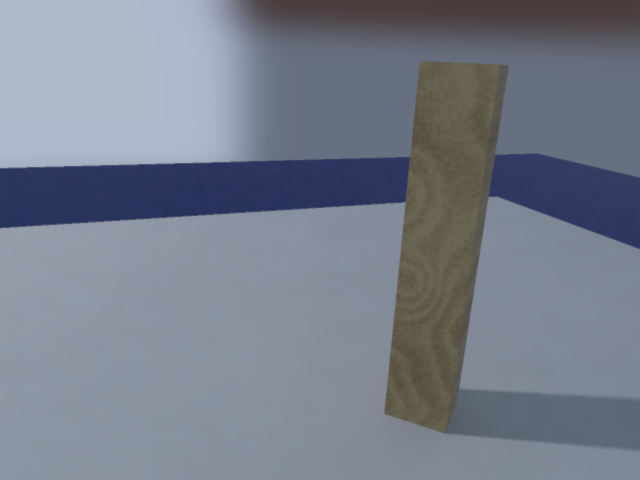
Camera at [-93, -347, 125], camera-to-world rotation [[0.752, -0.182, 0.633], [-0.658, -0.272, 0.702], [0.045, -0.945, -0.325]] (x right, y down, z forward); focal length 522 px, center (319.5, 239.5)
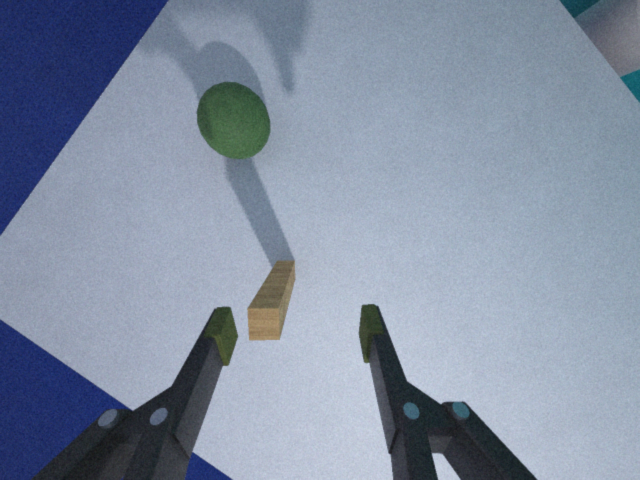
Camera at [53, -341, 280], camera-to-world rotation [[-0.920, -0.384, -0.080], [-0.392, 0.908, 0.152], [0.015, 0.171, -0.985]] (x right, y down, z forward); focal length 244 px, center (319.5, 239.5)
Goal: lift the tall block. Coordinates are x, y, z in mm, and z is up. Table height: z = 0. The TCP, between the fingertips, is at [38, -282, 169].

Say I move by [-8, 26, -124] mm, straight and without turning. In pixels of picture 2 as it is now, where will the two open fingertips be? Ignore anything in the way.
[274, 285] and [334, 284]

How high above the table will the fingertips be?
44 mm

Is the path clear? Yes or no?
No
